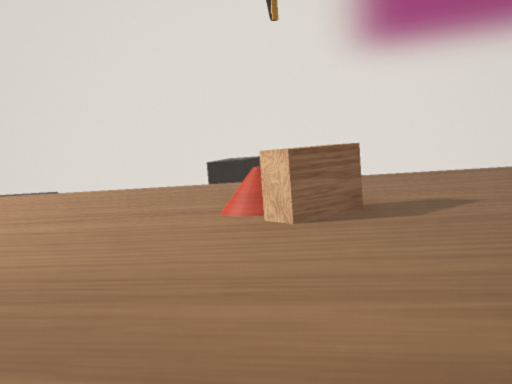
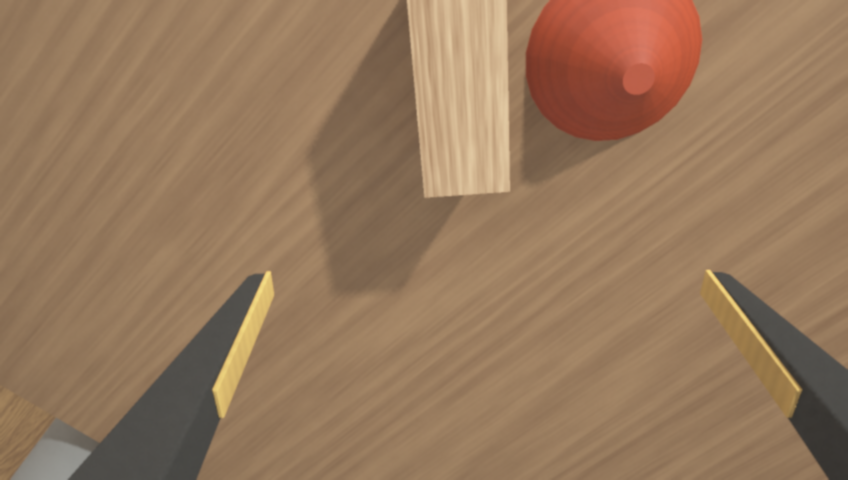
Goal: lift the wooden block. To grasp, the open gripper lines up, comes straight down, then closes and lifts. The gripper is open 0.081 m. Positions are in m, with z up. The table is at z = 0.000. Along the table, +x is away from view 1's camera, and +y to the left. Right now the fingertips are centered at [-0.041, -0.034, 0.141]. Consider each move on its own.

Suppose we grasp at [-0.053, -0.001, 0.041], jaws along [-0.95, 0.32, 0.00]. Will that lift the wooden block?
No.

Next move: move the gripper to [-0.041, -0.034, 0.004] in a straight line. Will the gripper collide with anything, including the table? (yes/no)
yes

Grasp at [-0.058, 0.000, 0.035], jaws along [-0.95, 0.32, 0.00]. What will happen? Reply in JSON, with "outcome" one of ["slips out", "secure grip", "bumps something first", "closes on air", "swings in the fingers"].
{"outcome": "slips out"}
